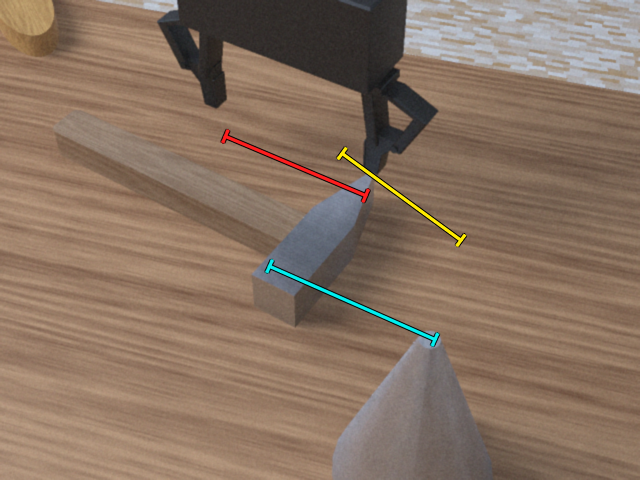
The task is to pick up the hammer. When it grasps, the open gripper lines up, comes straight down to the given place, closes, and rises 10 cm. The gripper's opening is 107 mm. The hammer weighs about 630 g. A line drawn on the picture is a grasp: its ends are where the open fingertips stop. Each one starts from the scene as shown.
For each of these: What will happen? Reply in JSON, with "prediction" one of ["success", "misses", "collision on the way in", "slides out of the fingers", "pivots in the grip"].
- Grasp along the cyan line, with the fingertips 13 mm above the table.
{"prediction": "pivots in the grip"}
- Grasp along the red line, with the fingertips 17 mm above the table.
{"prediction": "collision on the way in"}
